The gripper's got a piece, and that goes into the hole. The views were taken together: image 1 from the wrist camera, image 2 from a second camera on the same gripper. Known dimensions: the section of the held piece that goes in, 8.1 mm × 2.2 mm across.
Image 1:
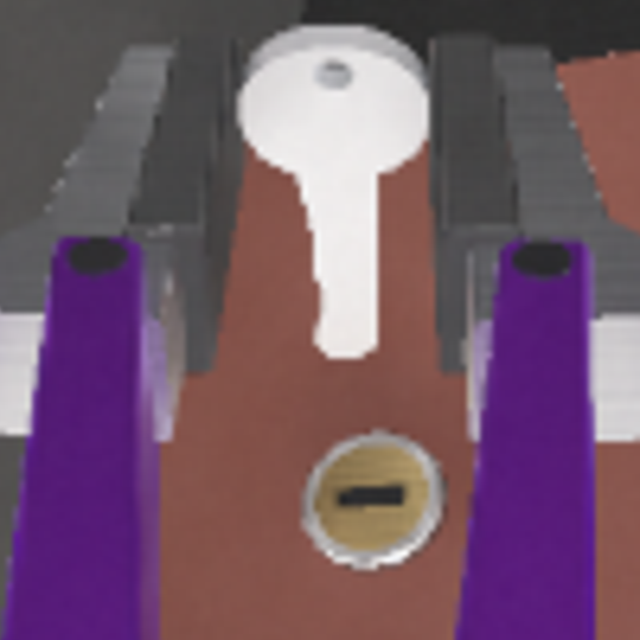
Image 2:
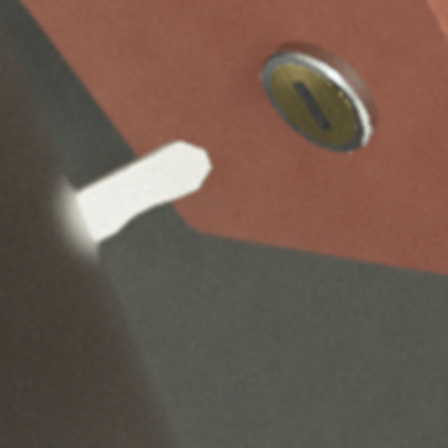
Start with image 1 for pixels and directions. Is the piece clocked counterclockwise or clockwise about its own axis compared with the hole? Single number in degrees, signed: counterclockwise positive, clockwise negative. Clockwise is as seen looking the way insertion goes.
+2
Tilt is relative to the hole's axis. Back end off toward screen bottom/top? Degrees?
Toward screen top, 7°
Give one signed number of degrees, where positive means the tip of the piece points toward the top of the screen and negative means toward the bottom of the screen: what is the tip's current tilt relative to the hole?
-7
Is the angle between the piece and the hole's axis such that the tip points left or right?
left
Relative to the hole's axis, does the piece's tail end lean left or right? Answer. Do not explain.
right
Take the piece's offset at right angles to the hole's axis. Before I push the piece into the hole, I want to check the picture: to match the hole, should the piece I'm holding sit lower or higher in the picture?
lower
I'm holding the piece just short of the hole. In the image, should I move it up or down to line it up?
down
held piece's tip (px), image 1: [343, 351]
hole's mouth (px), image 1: [370, 496]
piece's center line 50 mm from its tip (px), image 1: [333, 49]
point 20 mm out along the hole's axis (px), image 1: [318, 430]
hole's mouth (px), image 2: [312, 105]
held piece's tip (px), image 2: [203, 158]
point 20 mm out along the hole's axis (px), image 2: [223, 208]
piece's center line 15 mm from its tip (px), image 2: [114, 205]
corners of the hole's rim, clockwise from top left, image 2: [290, 81], [303, 80], [334, 129], [320, 129]
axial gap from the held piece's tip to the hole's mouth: 10.9 mm
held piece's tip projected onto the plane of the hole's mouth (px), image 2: [248, 109]
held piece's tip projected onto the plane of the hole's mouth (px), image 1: [369, 390]
